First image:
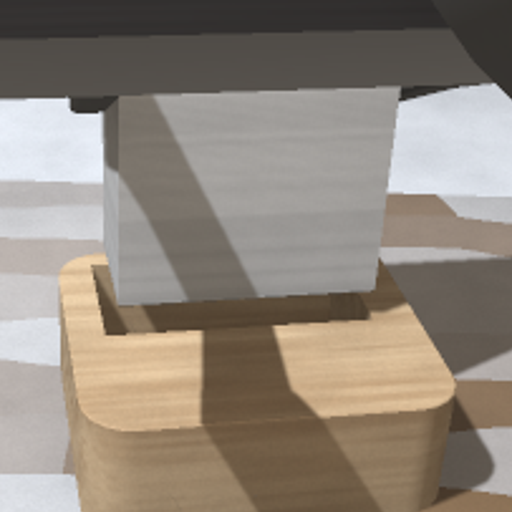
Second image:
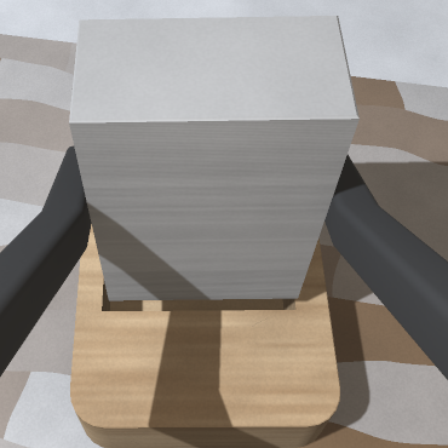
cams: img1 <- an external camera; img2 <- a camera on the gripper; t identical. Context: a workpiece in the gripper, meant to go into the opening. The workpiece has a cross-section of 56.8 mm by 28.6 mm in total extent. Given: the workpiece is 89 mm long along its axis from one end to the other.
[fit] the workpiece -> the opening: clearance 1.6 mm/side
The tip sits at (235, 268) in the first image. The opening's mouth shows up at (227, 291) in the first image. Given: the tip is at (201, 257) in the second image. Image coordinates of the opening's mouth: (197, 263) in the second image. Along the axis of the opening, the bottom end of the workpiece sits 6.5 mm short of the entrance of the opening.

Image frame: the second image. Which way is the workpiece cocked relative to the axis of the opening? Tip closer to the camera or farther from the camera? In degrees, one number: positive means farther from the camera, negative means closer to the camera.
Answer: 0
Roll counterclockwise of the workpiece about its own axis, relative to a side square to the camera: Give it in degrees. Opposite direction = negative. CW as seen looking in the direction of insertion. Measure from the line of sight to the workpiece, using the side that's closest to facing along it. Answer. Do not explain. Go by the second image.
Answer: 4
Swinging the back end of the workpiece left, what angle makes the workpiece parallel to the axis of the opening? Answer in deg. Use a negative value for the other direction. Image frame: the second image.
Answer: 0
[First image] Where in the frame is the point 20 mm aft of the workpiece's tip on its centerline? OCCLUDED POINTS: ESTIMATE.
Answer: (240, 187)
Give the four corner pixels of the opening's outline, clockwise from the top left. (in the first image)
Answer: (90, 265), (335, 252), (373, 319), (105, 336)
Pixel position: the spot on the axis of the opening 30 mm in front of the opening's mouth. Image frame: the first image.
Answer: (234, 171)
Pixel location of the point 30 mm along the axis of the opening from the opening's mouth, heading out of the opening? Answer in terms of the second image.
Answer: (199, 217)
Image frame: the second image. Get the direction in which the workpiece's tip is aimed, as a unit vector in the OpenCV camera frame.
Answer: [0.02, 0.57, 0.82]
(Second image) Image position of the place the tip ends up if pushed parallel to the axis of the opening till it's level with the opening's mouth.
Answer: (201, 266)
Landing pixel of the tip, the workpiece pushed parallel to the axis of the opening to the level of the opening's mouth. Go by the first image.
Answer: (233, 293)
